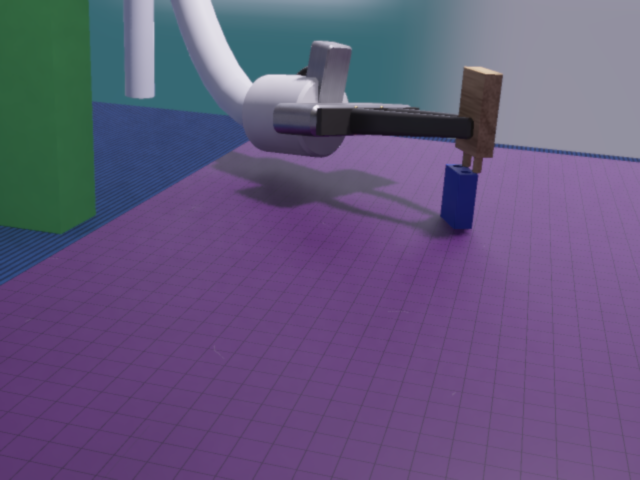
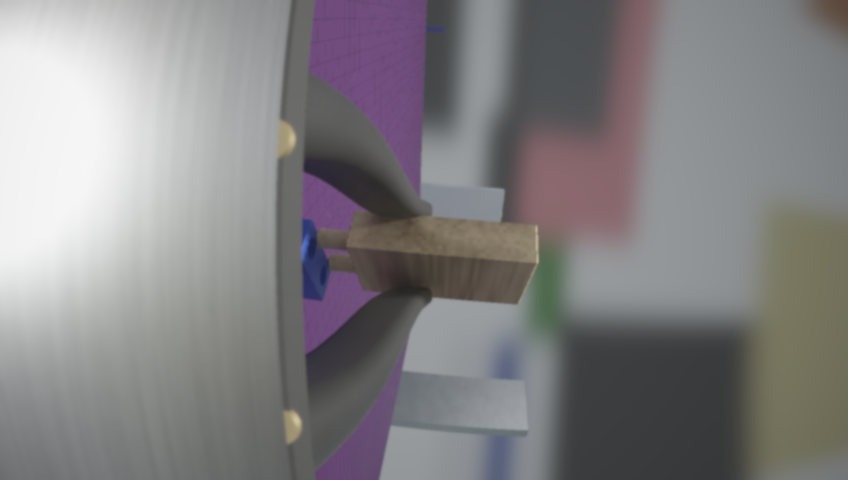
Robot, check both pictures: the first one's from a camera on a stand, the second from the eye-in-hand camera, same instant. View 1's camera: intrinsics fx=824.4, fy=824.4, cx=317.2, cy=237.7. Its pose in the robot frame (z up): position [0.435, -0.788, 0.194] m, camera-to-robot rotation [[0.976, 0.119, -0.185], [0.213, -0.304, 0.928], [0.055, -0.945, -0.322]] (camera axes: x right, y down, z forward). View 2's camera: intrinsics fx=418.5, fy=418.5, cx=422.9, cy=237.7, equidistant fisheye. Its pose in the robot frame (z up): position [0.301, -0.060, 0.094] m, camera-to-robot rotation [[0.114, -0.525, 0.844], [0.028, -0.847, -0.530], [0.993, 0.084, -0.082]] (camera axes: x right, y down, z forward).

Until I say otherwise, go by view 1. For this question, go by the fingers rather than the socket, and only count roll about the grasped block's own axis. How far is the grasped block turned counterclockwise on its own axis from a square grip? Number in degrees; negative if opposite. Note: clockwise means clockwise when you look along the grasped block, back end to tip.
-30
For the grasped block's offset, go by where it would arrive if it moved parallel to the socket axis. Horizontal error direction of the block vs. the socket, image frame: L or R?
R
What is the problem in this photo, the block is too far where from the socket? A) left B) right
B
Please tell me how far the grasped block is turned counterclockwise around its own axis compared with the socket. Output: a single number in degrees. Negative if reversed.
5
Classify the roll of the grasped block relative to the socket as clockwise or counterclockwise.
Counterclockwise
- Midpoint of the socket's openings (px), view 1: (461, 169)
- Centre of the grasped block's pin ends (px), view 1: (471, 169)
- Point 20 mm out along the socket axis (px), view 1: (464, 144)
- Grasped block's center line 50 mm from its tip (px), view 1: (478, 105)
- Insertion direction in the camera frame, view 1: [-0.05, 0.95, 0.32]
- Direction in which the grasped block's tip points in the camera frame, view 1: [-0.05, 0.95, 0.32]
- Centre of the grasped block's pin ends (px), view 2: (324, 250)
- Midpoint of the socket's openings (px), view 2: (317, 263)
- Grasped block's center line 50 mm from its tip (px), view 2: (455, 262)
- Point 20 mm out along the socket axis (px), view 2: (370, 268)
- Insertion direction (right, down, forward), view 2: [-0.99, -0.08, 0.08]
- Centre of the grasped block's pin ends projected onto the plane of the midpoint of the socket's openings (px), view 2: (323, 250)
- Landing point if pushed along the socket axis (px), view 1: (471, 169)
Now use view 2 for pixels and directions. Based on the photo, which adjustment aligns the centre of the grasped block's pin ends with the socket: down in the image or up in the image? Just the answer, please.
Down
